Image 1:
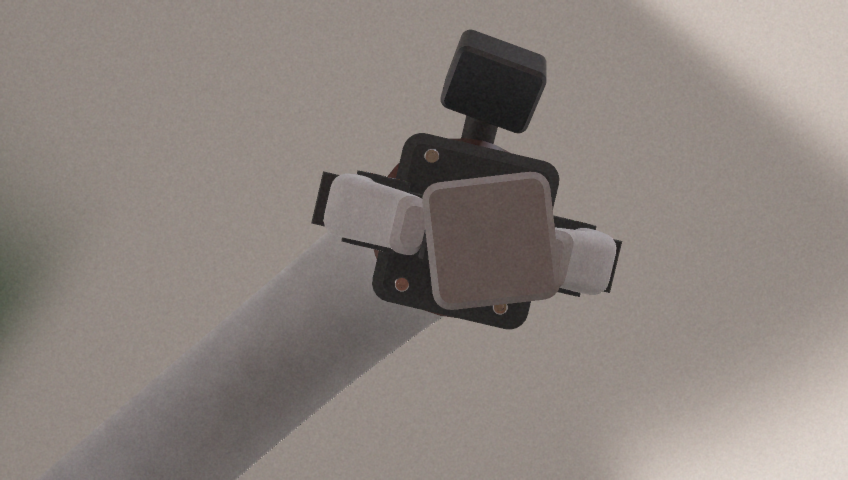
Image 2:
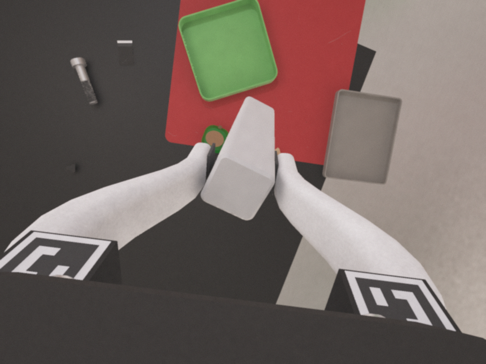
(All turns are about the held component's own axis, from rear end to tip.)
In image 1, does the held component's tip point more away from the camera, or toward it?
Toward

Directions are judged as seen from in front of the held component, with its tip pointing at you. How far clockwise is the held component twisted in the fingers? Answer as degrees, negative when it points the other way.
-20

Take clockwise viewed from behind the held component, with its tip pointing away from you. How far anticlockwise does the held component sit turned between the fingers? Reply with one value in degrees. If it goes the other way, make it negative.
-20
